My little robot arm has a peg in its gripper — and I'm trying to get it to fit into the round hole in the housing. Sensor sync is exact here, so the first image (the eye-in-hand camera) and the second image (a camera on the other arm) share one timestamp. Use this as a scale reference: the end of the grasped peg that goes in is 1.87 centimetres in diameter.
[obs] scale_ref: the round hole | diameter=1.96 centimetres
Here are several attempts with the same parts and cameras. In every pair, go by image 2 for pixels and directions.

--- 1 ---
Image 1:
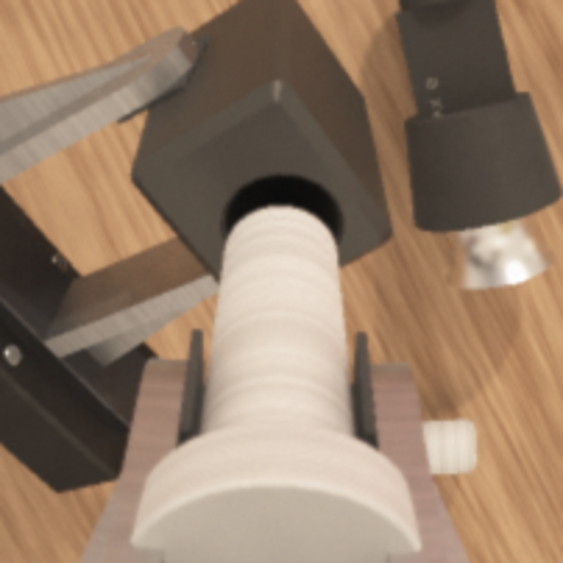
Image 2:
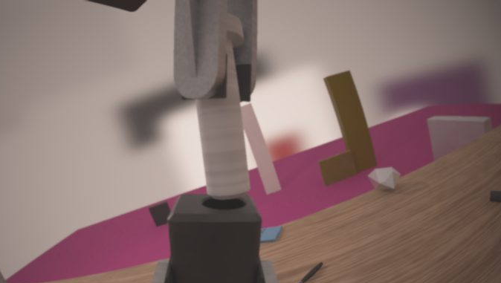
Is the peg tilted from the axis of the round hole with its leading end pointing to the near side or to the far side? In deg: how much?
3 degrees to the near side

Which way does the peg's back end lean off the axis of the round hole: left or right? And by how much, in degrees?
7 degrees left

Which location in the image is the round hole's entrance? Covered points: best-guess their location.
[224, 201]

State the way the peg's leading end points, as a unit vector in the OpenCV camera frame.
[0.12, 0.98, 0.16]

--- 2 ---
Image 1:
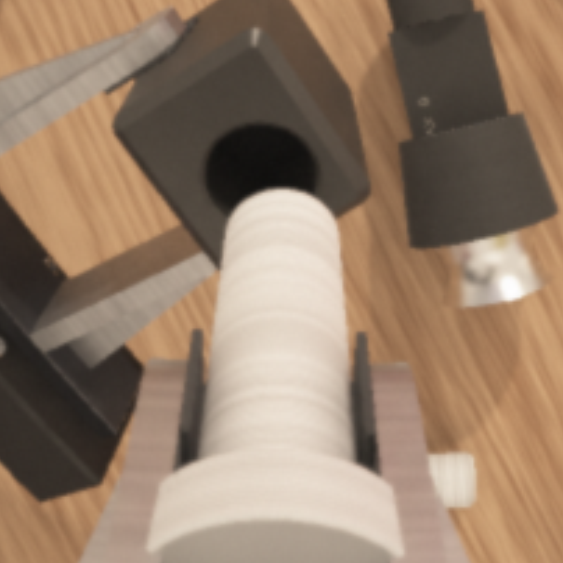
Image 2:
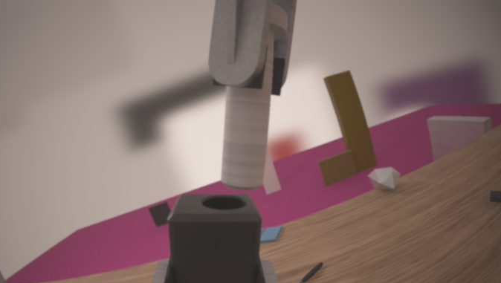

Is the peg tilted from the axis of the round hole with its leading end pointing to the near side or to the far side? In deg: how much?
2 degrees to the far side

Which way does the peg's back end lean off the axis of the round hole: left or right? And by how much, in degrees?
3 degrees right

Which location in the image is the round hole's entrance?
[224, 201]

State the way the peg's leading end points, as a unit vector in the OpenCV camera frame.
[-0.06, 0.96, 0.26]
